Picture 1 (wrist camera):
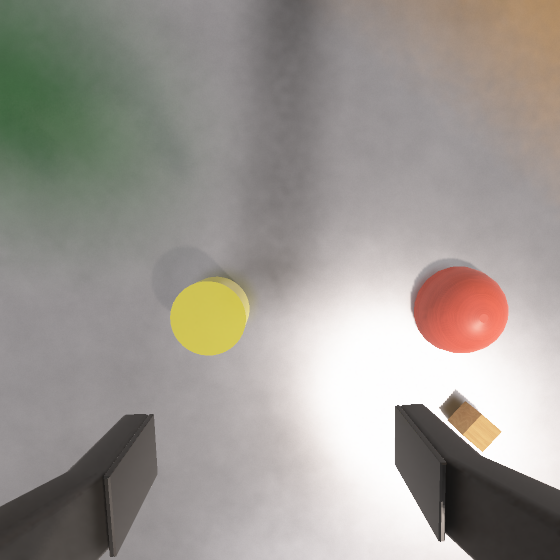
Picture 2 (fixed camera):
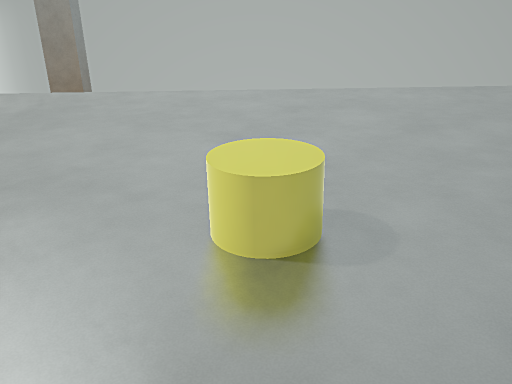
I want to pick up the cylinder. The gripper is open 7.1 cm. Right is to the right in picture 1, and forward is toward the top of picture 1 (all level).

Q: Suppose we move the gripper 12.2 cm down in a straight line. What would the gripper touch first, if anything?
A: Nothing
